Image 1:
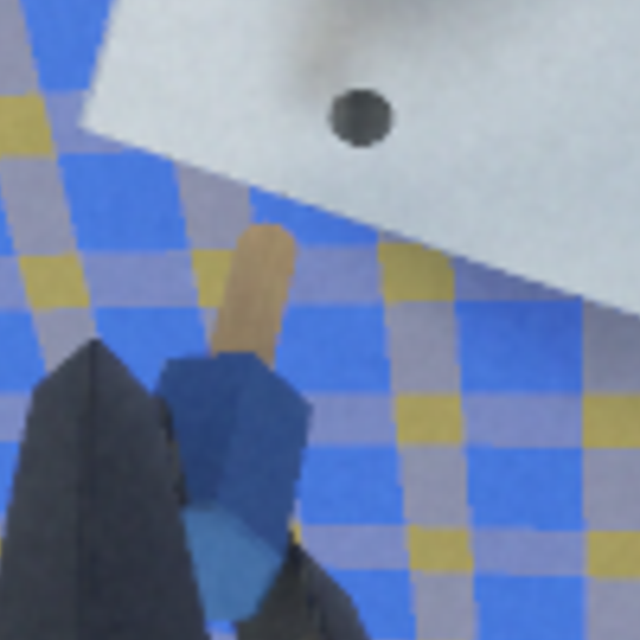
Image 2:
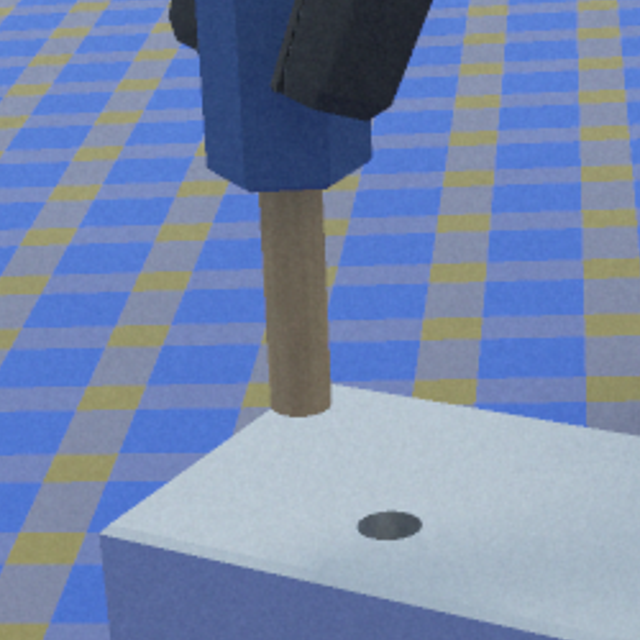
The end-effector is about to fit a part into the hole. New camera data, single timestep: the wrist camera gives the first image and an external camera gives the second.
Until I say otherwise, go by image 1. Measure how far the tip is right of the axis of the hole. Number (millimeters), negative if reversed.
-4.9
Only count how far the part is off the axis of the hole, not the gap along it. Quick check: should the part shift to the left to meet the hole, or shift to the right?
It should shift to the right.
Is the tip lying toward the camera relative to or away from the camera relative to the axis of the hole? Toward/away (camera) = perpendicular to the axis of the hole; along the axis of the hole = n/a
away
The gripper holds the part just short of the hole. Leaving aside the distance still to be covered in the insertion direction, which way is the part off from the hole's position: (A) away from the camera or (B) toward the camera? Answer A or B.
A
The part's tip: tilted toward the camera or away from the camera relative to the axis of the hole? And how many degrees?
toward, 1.1°
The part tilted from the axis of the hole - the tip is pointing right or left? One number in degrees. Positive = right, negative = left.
-1.3
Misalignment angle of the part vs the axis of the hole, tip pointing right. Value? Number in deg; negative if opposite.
-1.3
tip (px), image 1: (267, 247)
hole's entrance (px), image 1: (361, 118)
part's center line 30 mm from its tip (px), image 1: (207, 490)
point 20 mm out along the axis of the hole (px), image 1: (330, 246)
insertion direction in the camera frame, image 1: [0.28, -0.65, 0.71]
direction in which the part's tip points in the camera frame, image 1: [0.26, -0.67, 0.70]
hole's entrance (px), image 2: (389, 525)
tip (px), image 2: (301, 404)
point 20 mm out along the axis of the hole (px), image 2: (379, 314)
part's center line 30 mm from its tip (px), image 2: (283, 60)
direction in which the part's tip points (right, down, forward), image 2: [0.09, 0.89, 0.45]
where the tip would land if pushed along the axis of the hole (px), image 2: (310, 547)
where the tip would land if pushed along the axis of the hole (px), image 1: (291, 162)
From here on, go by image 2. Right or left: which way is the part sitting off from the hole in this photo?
left
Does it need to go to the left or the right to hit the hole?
right
